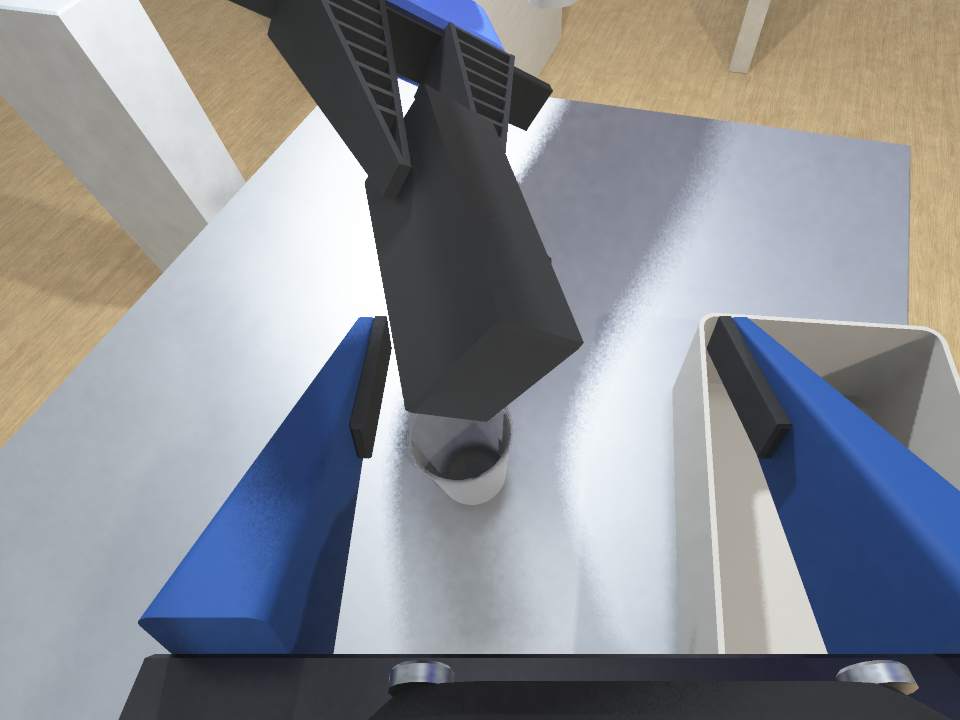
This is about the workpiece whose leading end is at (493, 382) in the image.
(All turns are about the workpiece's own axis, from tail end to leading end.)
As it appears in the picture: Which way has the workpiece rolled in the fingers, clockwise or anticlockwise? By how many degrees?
6° clockwise
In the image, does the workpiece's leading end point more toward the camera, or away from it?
Toward
